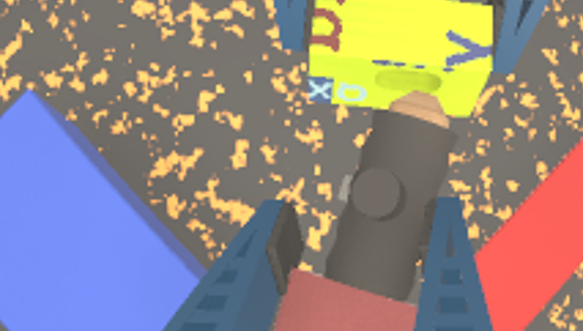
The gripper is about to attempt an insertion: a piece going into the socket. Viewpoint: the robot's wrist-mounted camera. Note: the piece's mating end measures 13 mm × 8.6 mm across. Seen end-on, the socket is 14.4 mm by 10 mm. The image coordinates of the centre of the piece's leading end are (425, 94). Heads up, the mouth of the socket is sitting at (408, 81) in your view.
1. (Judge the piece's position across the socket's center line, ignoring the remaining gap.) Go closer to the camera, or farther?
Farther.

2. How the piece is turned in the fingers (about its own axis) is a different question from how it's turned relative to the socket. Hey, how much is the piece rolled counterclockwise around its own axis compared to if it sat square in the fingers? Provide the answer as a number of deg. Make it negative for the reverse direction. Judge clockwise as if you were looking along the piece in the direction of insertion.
2

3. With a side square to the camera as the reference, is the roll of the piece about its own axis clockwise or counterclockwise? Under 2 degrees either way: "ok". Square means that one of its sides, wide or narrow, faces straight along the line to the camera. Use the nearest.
counterclockwise

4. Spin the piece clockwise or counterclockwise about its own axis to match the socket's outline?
clockwise

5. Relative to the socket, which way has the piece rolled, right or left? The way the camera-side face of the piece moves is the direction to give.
left

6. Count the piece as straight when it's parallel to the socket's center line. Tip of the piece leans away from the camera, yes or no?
No

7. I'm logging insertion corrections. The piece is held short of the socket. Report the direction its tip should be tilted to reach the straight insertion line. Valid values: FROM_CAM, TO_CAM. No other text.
FROM_CAM

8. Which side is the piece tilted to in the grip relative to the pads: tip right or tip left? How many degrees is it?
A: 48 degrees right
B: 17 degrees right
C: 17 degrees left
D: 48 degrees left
B

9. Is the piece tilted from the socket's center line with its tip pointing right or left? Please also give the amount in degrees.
right, 15 degrees

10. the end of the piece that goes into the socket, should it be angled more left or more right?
left
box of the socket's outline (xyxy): [374, 69, 442, 92]
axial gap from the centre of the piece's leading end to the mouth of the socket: 4.0 mm
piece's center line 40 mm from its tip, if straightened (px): (417, 281)
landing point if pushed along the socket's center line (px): (427, 77)
